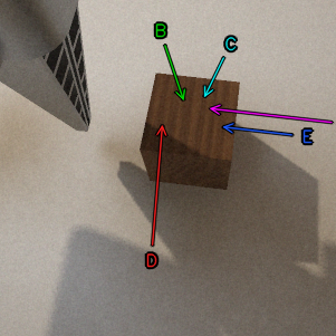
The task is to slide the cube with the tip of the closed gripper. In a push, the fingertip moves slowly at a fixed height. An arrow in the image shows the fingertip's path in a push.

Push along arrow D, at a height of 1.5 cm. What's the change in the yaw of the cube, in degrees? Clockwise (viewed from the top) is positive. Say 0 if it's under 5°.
48
